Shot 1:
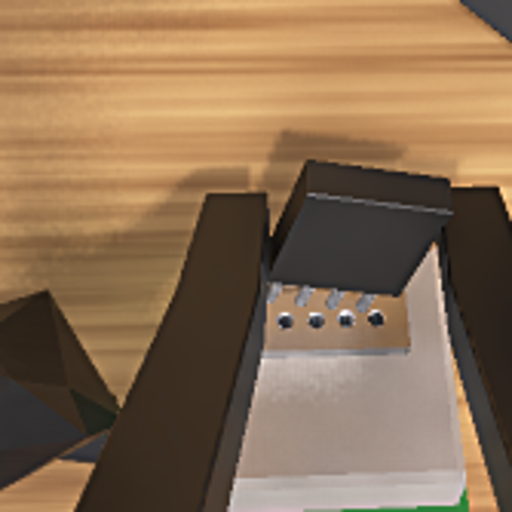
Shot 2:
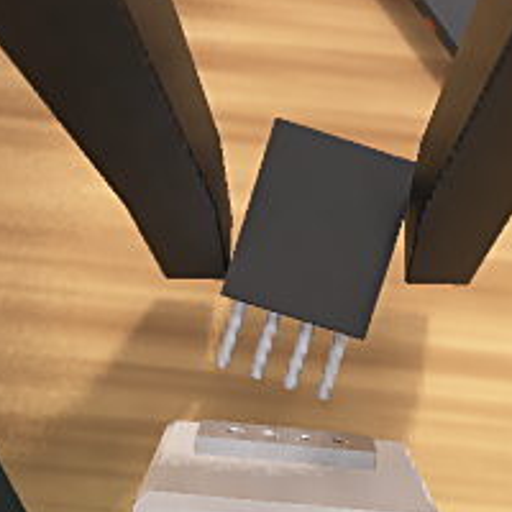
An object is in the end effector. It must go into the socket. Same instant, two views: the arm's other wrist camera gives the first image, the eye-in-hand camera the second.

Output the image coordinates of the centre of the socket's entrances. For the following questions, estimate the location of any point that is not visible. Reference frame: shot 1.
[331, 319]
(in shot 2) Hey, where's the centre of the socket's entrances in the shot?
[286, 435]
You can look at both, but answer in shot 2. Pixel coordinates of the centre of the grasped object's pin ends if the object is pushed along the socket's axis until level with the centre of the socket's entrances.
[266, 434]
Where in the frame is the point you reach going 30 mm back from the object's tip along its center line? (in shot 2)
[335, 182]
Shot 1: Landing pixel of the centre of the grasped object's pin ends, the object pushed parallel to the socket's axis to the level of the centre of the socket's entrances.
[313, 324]
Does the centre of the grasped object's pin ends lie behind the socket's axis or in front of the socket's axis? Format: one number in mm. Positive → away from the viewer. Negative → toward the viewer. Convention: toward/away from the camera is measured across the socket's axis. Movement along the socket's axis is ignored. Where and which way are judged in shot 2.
-1
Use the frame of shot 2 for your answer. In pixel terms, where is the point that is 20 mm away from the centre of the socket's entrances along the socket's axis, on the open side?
[300, 300]
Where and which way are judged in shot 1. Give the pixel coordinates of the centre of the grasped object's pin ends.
[316, 302]
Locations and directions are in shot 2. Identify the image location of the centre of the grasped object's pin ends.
[271, 381]
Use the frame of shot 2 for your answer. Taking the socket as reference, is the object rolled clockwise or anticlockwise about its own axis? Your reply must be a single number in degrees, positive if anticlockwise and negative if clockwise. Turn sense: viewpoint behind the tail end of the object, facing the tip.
-2
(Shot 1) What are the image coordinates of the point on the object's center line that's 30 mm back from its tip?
[368, 207]
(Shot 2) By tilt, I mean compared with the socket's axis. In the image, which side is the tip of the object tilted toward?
Left
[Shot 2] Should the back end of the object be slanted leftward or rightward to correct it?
It should be slanted leftward.
